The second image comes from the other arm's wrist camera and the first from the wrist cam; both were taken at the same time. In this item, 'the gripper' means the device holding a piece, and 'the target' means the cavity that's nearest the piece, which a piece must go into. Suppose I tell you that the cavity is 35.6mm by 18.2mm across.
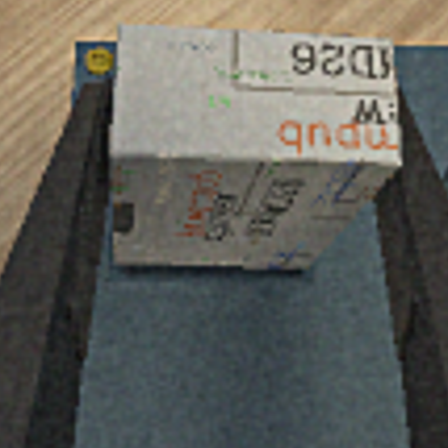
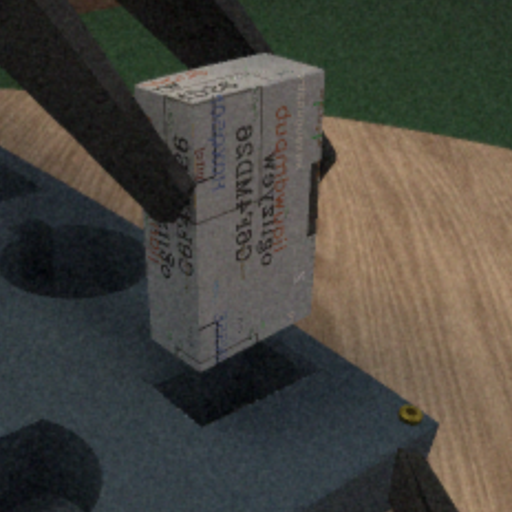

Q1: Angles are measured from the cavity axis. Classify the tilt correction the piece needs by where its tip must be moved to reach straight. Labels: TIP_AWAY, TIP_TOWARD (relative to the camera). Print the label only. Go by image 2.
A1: TIP_TOWARD
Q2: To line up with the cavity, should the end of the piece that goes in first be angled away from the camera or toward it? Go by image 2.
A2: toward
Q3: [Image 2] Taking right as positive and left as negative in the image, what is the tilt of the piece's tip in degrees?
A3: 6°
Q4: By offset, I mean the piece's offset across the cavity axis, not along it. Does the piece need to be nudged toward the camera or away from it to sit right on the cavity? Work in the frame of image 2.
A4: Toward it
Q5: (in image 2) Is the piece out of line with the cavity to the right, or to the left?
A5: left
